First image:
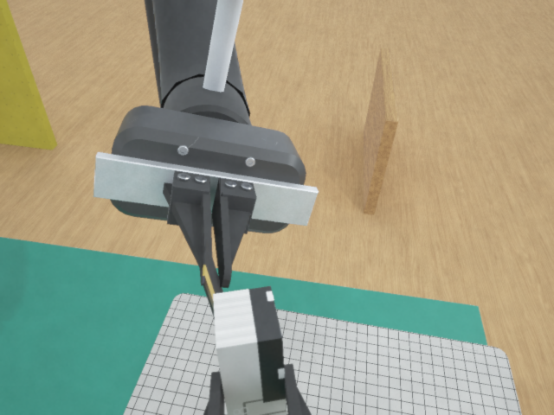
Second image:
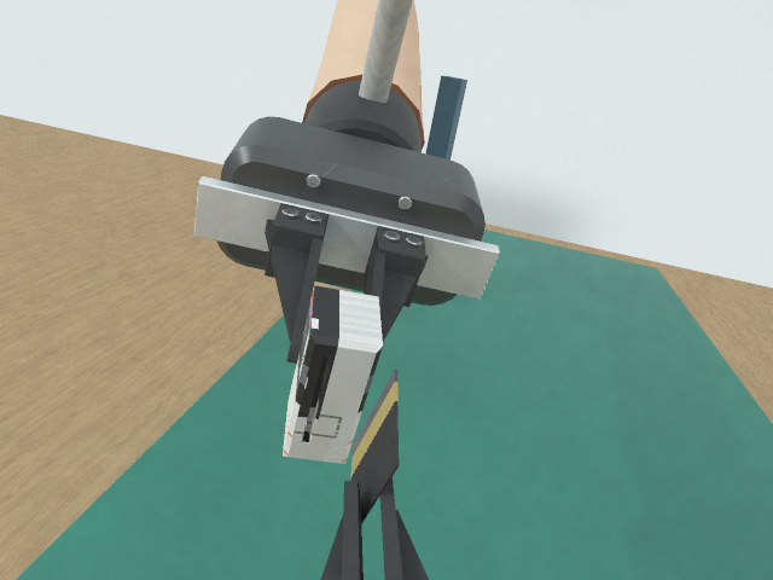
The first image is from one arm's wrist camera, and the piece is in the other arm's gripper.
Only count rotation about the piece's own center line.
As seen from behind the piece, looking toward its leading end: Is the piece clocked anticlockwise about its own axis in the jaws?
No
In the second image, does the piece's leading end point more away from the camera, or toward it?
Away
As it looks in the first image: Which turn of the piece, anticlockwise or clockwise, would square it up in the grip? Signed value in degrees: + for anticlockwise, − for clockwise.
-25
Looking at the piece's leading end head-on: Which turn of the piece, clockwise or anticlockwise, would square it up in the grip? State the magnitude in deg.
25 degrees clockwise
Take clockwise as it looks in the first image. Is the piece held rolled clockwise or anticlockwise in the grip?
Anticlockwise
